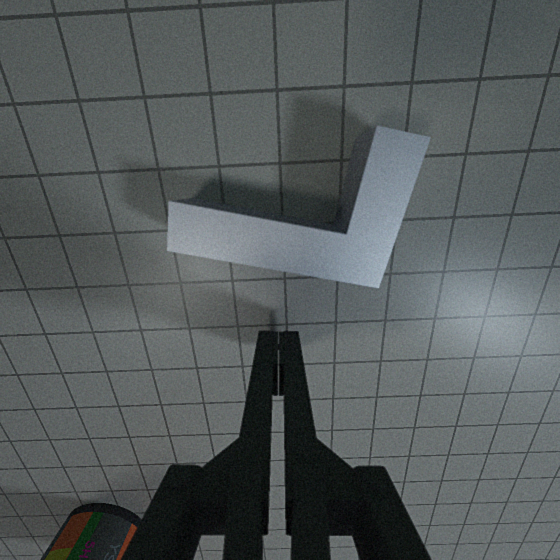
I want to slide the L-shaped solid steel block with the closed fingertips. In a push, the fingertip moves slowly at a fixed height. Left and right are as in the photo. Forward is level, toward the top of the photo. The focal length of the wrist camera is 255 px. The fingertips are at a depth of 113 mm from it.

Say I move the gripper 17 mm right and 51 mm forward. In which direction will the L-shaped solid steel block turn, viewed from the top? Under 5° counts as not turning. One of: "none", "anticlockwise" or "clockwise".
anticlockwise

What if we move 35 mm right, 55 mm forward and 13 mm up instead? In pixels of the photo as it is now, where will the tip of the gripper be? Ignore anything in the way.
(386, 226)
